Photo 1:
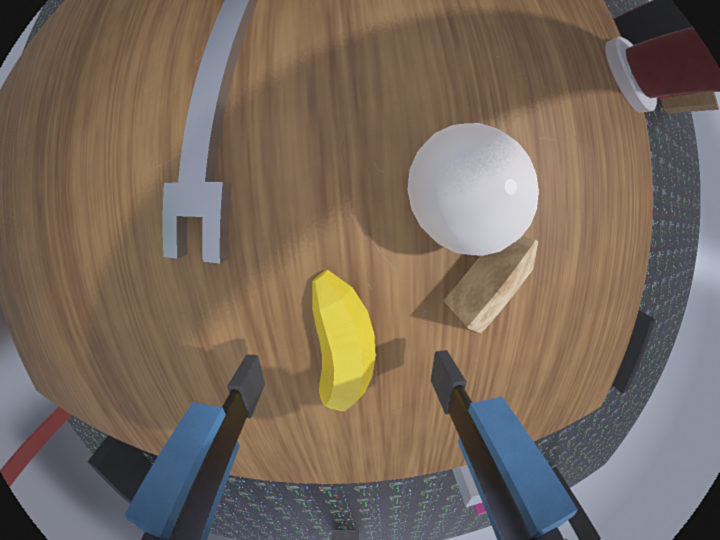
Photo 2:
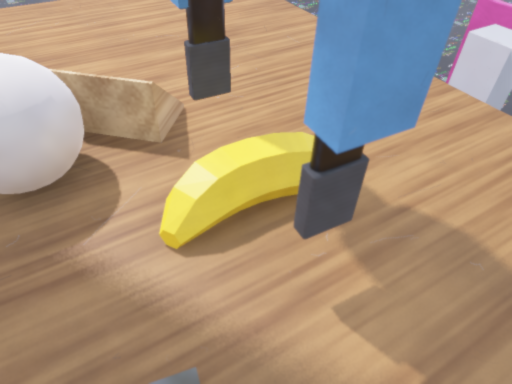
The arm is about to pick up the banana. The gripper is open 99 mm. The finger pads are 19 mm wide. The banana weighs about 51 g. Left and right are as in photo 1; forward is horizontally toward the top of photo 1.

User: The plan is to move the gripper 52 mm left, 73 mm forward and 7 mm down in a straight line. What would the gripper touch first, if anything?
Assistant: Nothing
